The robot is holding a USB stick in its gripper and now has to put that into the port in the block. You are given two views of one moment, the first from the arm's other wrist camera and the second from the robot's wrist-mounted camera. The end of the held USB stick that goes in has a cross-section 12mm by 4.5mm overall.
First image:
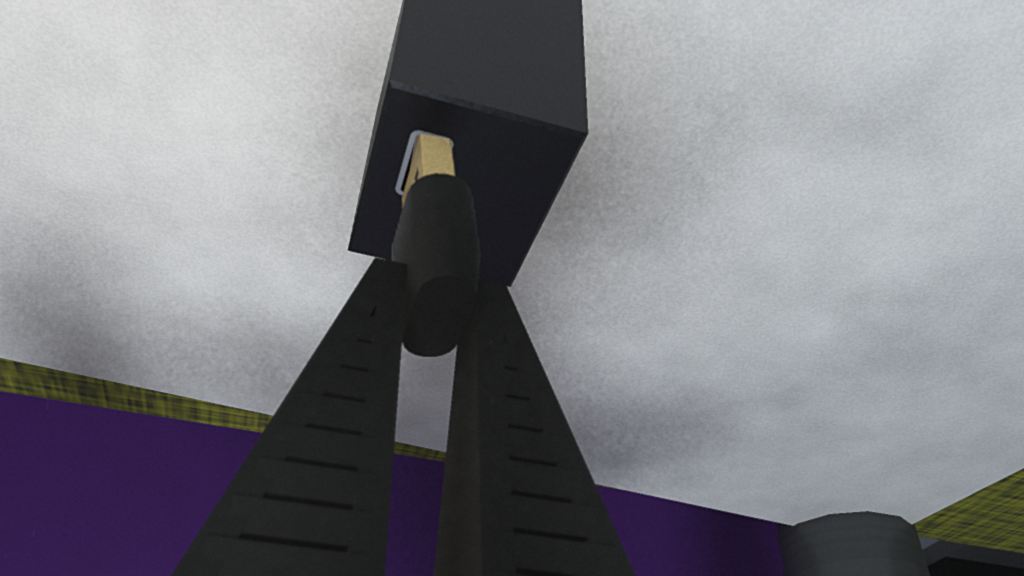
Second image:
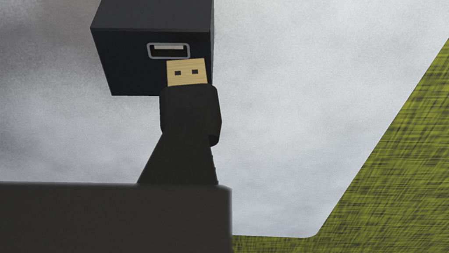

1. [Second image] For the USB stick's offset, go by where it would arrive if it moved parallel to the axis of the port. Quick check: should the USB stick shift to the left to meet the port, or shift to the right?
It should shift to the left.
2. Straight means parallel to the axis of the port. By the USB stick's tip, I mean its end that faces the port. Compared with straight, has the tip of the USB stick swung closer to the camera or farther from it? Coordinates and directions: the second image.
closer
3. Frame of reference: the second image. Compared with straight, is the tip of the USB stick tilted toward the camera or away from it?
The tip is tilted 5° toward the camera.
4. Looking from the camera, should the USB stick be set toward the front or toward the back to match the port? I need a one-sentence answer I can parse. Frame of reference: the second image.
It should be set toward the back.
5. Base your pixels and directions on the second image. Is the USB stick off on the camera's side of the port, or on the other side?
the camera's side
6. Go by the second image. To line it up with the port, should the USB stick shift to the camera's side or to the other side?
the other side
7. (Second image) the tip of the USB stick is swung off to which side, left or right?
left
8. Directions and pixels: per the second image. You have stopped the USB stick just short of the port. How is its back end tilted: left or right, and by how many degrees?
Right, 9°
